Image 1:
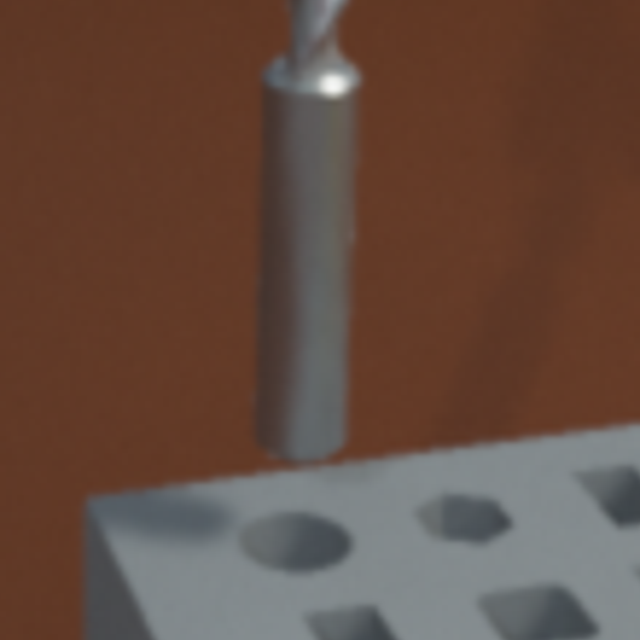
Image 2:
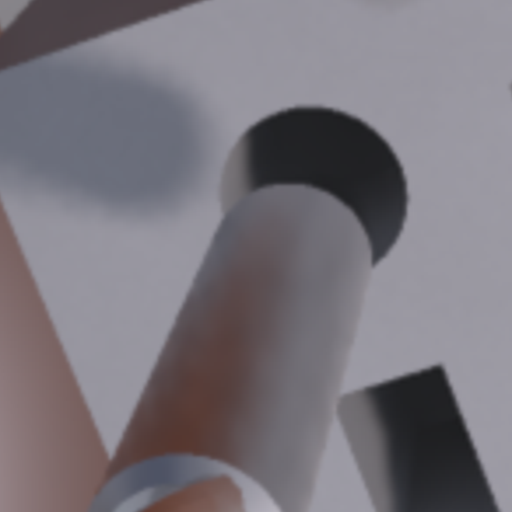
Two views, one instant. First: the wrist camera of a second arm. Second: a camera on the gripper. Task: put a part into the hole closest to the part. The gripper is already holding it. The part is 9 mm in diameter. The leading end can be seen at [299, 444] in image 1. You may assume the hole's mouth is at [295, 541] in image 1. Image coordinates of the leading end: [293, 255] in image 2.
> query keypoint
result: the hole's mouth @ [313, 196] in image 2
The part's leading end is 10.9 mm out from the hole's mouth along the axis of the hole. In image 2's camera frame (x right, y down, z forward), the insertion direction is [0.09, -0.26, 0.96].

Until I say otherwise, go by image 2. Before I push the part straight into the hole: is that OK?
Yes. It's lined up and straight, so slide it straight in.
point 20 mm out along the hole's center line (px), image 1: [302, 360]
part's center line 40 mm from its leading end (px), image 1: [311, 60]
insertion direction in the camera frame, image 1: [-0.02, 0.95, 0.32]
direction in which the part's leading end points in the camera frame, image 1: [-0.02, 0.95, 0.32]
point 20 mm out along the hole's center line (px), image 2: [273, 312]
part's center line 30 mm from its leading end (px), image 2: [215, 472]
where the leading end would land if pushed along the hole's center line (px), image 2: [313, 196]
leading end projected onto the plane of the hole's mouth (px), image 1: [295, 541]
